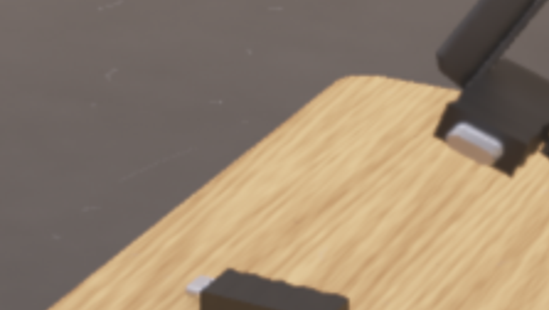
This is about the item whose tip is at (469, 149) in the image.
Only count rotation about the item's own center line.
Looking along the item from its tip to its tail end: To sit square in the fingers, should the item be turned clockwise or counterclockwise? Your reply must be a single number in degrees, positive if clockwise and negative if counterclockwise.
14

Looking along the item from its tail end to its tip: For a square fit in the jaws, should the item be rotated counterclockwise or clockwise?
counterclockwise

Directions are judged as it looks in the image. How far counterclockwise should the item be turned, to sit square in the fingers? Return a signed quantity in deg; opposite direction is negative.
-14
